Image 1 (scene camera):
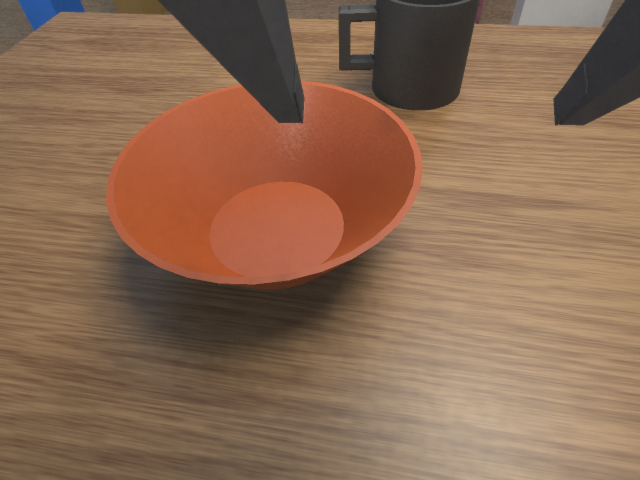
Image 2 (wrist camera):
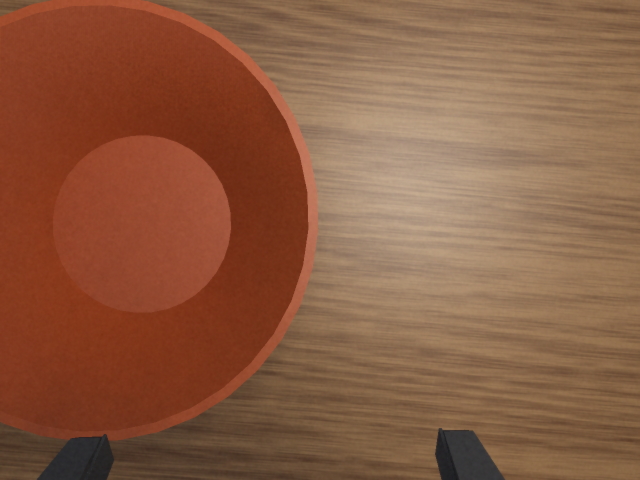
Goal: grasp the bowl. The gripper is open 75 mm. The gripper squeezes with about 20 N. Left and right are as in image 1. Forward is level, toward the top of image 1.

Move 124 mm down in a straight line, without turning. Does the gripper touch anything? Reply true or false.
true
